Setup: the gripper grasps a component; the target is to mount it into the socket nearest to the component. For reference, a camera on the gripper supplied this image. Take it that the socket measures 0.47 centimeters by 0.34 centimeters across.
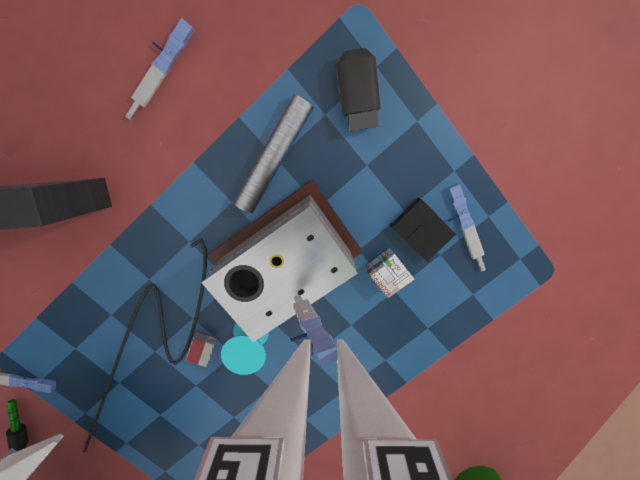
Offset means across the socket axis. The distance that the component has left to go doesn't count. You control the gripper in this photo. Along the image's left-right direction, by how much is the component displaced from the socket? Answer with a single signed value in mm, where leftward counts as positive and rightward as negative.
+2 mm
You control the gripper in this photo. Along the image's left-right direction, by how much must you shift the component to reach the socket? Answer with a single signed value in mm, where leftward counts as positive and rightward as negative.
-2 mm
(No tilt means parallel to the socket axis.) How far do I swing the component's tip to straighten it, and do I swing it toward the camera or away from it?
8°, toward the camera
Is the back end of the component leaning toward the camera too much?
Yes
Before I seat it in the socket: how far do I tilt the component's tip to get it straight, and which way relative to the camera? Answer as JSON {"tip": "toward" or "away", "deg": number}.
{"tip": "toward", "deg": 8}
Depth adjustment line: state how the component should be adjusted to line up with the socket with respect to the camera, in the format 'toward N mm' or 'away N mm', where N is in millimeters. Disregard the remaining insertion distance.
toward 2 mm
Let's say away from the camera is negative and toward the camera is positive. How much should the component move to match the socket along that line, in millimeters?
+2 mm
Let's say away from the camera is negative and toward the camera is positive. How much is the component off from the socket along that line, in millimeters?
-2 mm
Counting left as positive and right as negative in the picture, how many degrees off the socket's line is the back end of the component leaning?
-11°
